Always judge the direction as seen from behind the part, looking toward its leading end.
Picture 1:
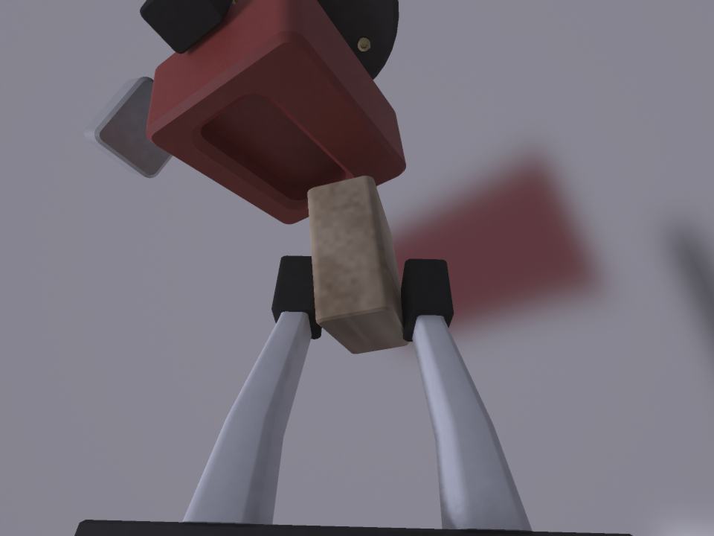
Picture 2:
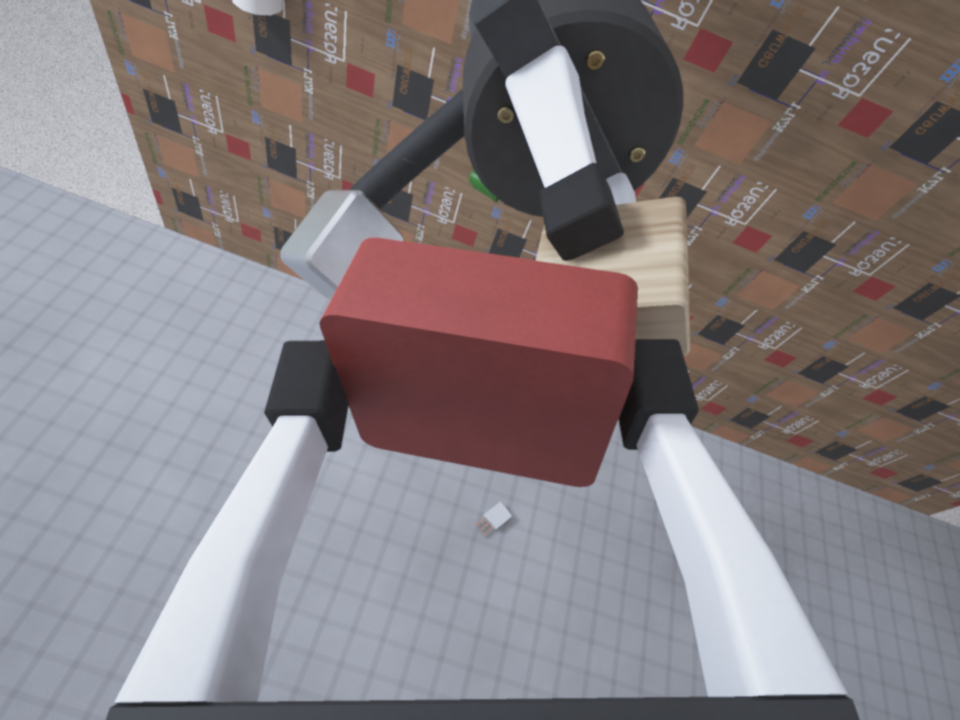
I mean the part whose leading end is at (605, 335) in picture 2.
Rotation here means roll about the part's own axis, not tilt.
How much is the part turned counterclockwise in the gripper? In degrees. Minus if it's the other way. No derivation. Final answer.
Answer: 13
